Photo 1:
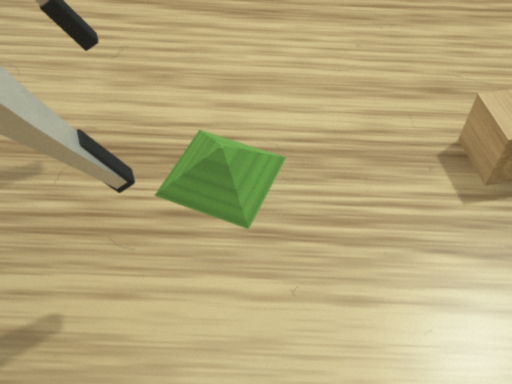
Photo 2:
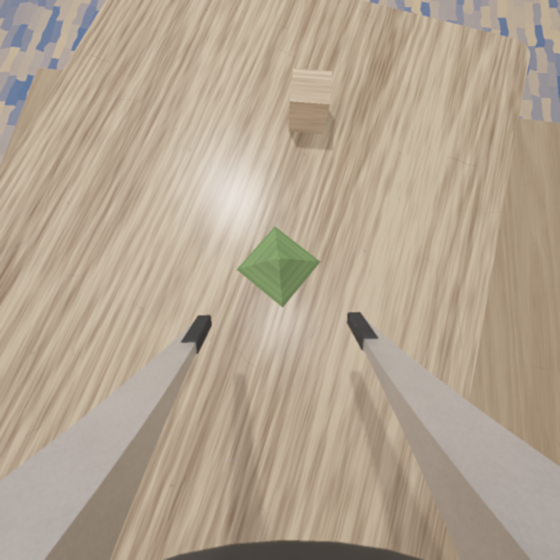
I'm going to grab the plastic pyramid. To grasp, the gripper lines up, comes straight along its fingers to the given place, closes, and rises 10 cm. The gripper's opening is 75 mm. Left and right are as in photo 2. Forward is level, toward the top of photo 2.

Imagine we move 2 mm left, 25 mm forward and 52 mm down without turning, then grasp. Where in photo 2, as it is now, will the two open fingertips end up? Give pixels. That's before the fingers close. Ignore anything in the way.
(228, 291) and (326, 289)

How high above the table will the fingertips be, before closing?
6 mm

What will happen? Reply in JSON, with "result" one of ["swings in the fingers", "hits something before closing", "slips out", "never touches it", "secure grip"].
{"result": "slips out"}

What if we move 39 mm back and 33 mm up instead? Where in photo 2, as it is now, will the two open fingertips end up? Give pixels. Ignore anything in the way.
(186, 411) and (371, 407)

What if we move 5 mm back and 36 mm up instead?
(190, 327) and (368, 324)

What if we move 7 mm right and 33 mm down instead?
(233, 323) and (344, 321)

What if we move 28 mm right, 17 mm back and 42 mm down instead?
(265, 349) and (372, 346)

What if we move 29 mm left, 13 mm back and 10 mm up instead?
(149, 345) and (296, 342)

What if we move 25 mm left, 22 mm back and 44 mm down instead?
(190, 355) and (297, 352)

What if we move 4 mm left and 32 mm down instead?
(217, 323) and (329, 320)

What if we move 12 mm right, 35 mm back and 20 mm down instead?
(236, 380) and (361, 377)
